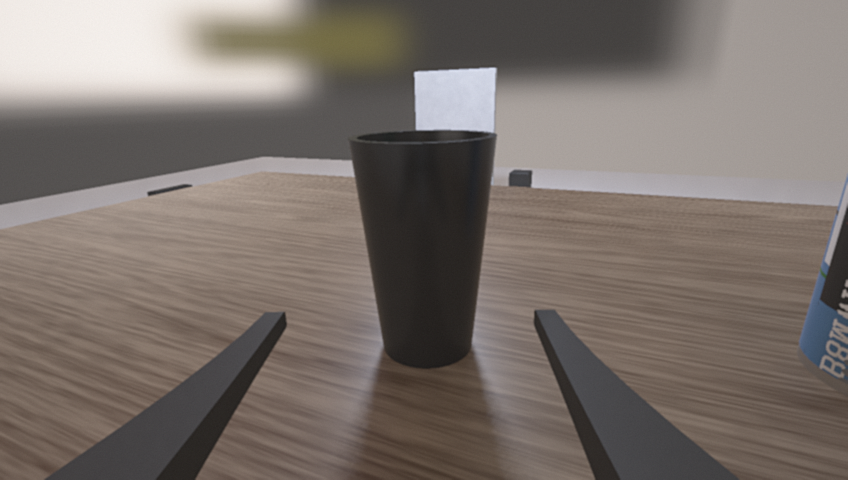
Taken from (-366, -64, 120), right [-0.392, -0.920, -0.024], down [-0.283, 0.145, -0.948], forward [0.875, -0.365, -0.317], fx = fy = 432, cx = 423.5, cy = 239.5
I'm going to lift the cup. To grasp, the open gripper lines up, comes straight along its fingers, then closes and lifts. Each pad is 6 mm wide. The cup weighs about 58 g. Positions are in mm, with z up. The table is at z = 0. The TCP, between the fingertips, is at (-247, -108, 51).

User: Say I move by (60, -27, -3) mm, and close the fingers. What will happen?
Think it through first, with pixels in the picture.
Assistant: Open fingertips: (330, 256) and (501, 254)
Their height above the table: 47 mm
Way in: clear.
The fingers overlap it by 27 mm from their tips.
Width at the pads: 53 mm
Once gripped, the pads press on it about 5° from head-on.
Weight: about 58 g
Center of mass: (425, 249)
The pads can hold that.
Answer: It's held firmly, and lifts cleanly.

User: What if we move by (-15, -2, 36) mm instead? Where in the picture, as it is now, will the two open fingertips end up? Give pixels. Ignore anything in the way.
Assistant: (282, 223) and (580, 219)

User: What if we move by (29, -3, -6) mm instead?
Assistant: (288, 297) and (493, 295)
